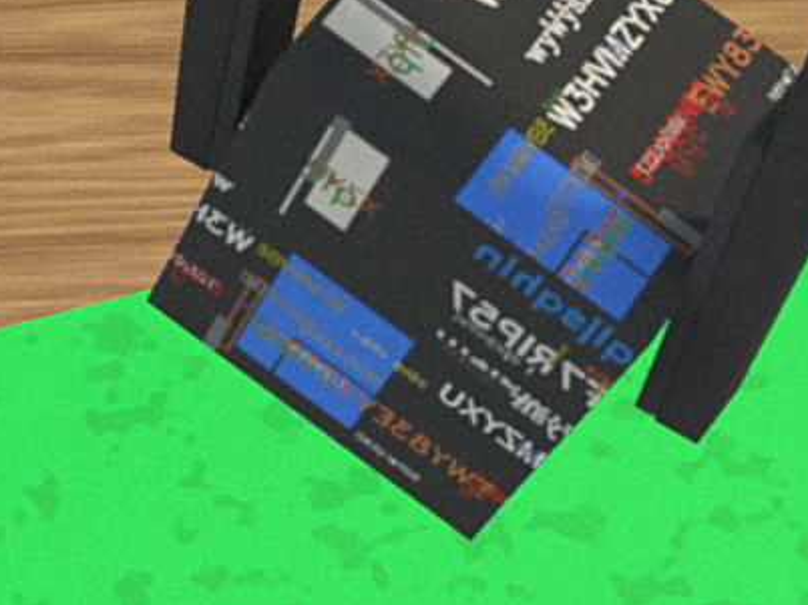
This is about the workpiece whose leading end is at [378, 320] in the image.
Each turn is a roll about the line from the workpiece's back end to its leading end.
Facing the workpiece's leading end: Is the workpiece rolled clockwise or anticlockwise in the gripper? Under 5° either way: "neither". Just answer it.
clockwise
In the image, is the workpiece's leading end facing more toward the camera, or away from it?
toward
